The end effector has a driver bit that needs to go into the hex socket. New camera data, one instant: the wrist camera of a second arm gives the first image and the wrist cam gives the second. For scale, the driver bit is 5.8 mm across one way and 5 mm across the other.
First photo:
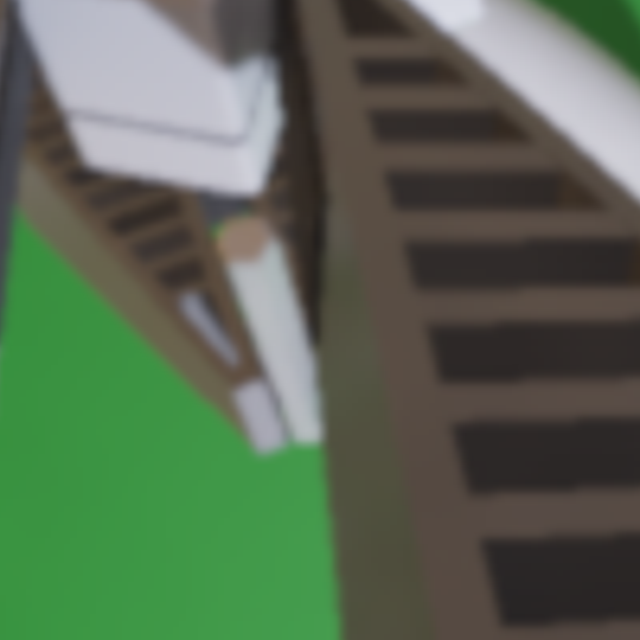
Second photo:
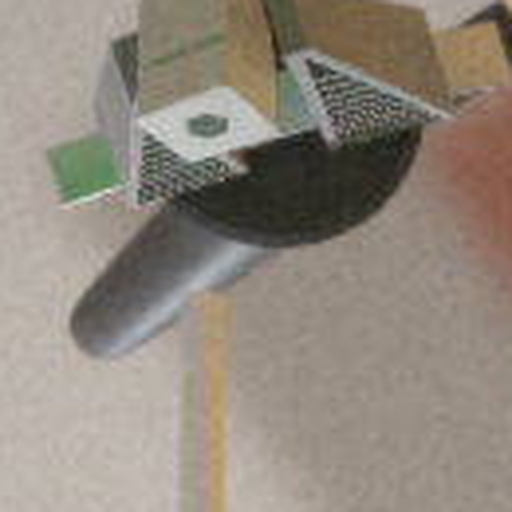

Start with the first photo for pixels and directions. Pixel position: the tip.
(245, 240)
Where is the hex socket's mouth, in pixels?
(191, 104)
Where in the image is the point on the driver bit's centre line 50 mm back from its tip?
(296, 389)
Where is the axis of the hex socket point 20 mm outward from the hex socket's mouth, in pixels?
(223, 210)
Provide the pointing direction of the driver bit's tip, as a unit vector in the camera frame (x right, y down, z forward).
[-0.17, -0.44, -0.88]
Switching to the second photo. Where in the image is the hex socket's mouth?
(207, 126)
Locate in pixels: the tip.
(202, 297)
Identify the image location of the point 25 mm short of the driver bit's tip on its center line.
(200, 483)
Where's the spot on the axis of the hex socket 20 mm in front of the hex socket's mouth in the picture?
(210, 250)
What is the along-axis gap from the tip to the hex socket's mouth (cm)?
2.67 cm
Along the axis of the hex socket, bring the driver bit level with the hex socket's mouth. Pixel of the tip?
(199, 128)
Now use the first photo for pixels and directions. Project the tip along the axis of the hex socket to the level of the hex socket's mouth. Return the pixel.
(205, 104)
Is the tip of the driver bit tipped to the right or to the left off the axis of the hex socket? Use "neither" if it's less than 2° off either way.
neither
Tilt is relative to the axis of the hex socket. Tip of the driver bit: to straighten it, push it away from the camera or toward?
Away
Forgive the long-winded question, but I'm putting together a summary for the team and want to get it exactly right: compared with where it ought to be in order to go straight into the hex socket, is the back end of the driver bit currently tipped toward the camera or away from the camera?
Away
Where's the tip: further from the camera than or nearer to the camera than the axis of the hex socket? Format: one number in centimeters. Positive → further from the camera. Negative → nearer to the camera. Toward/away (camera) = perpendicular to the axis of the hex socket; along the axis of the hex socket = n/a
-0.04
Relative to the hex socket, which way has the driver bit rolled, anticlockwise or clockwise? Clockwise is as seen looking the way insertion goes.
clockwise
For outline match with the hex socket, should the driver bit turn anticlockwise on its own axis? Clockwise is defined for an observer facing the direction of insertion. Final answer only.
yes
